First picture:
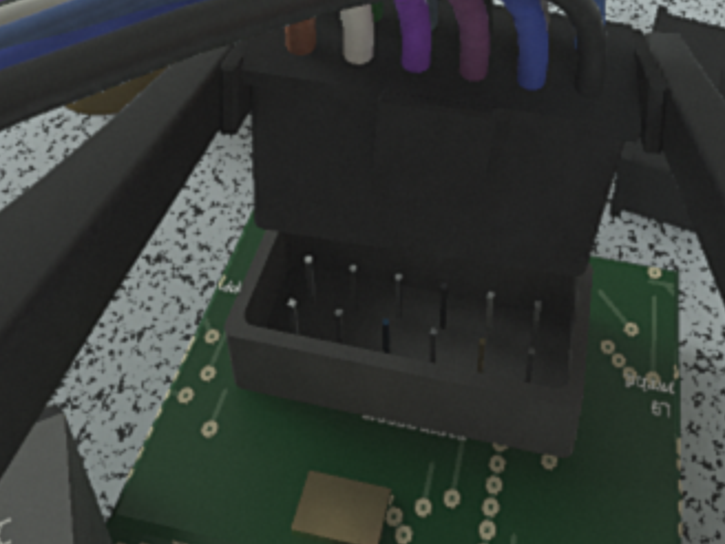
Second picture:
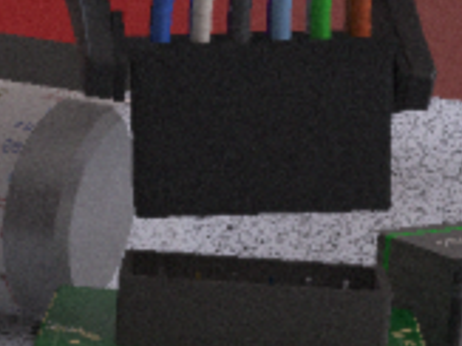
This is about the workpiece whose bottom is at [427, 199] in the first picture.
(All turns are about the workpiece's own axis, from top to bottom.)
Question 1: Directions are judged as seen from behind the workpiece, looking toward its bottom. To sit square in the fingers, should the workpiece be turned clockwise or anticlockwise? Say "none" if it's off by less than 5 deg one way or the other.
none
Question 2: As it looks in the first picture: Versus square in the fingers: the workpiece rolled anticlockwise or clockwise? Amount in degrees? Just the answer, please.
3.5 deg clockwise
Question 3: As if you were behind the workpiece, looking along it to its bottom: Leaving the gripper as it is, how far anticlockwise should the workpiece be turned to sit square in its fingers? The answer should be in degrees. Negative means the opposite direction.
3.5
